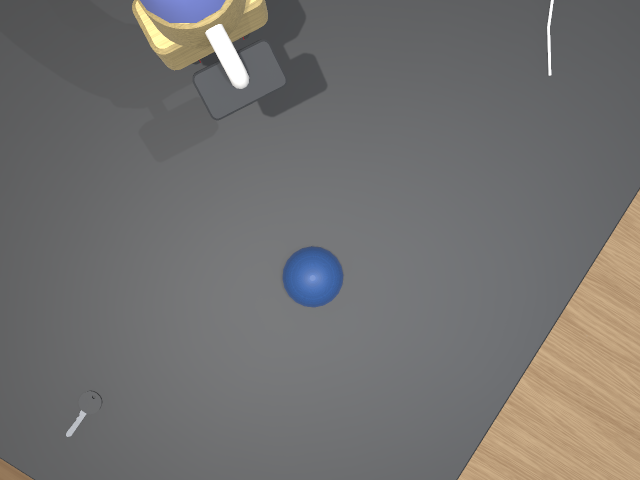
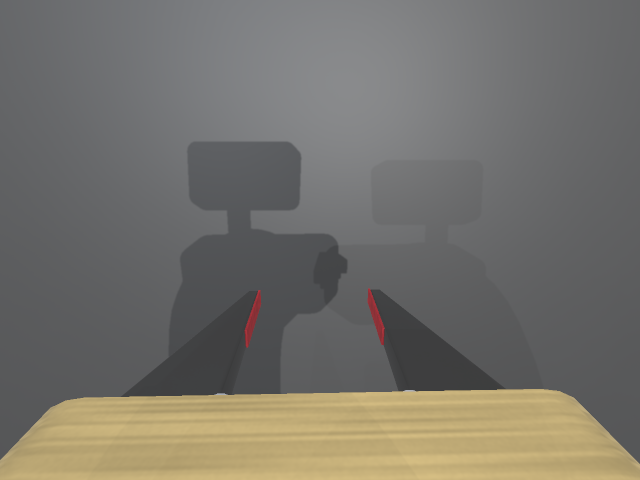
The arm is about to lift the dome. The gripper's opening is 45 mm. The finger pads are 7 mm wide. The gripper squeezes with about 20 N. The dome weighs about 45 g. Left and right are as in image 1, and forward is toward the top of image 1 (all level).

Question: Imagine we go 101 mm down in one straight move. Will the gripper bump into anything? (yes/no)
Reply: no
